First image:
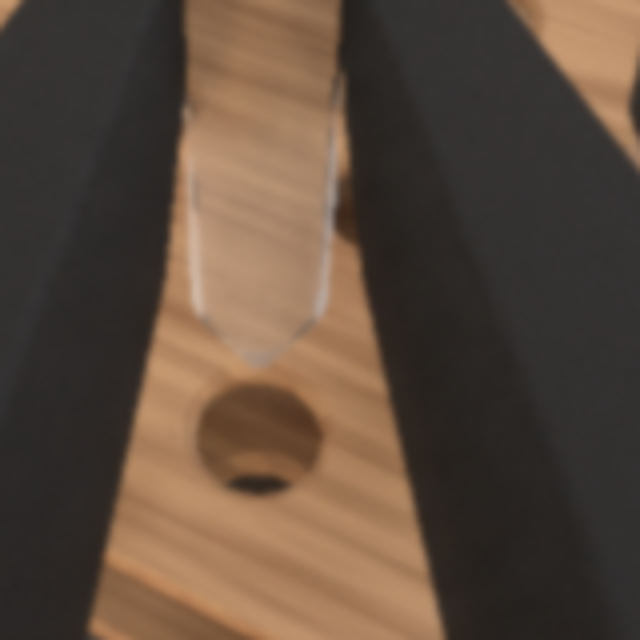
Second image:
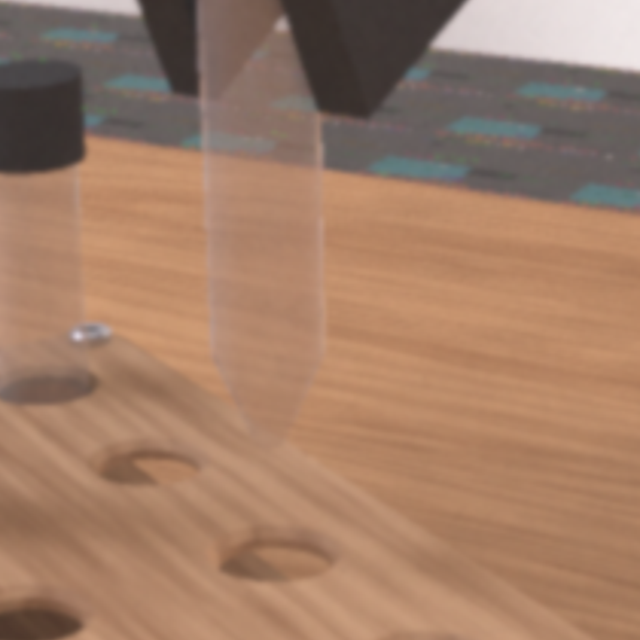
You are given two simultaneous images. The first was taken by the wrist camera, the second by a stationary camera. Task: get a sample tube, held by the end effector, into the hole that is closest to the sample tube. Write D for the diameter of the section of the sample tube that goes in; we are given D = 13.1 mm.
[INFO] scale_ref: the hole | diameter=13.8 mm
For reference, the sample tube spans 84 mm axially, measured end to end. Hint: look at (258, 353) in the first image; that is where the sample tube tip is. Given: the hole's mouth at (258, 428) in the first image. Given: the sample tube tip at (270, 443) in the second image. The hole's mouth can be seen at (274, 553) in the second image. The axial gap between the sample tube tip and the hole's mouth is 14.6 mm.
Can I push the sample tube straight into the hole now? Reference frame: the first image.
Yes. It's lined up and straight, so guide it straight in.
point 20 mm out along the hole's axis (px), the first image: (258, 326)
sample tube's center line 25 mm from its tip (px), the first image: (260, 205)
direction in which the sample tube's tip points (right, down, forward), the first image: [0.01, 0.73, 0.69]
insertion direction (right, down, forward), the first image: [0.02, 0.73, 0.69]
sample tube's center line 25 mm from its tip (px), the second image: (264, 244)
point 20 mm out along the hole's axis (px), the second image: (270, 400)
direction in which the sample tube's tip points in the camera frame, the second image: [0.10, 0.92, 0.37]
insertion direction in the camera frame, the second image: [0.10, 0.92, 0.37]
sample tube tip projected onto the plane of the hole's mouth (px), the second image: (272, 553)
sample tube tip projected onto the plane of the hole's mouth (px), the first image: (258, 426)

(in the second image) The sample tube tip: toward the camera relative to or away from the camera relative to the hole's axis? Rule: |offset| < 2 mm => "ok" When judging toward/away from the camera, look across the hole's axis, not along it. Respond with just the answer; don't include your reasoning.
ok

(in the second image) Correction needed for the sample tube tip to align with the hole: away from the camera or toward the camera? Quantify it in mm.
0.2 mm away
